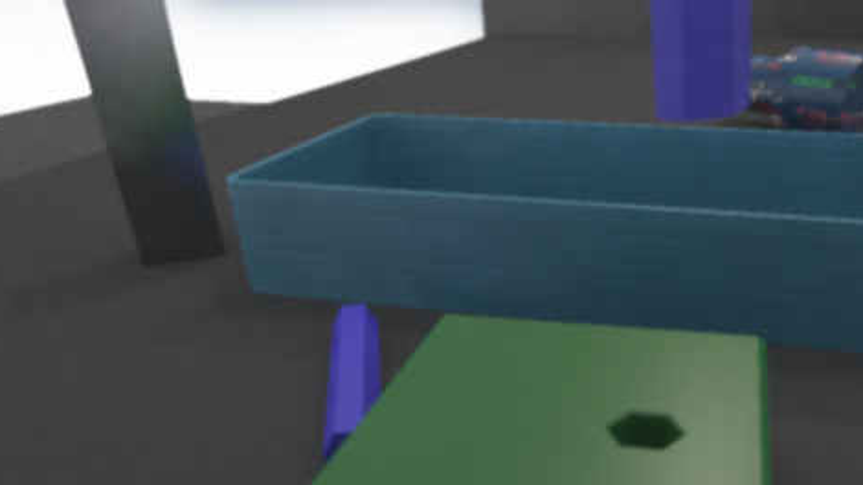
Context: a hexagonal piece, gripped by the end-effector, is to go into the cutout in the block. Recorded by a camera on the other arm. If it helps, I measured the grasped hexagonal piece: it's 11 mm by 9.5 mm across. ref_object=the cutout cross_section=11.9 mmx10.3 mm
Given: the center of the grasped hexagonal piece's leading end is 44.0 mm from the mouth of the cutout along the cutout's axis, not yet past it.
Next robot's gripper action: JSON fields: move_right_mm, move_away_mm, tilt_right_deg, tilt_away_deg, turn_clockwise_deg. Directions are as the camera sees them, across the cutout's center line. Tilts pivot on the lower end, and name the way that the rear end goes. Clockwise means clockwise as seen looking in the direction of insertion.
{"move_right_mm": -4.2, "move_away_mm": 0.8, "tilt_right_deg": 7, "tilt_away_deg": 0, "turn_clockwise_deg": 11}
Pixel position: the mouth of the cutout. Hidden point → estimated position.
(645, 429)
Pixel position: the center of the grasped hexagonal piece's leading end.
(703, 111)
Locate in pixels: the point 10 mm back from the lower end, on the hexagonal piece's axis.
(701, 14)
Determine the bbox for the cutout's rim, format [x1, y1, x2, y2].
[608, 411, 682, 448]
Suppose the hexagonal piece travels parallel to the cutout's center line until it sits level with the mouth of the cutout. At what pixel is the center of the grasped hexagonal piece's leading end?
(673, 433)
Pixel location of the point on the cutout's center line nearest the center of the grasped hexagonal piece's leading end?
(667, 110)
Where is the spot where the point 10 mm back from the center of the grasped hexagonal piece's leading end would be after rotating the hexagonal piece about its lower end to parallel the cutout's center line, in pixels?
(712, 13)
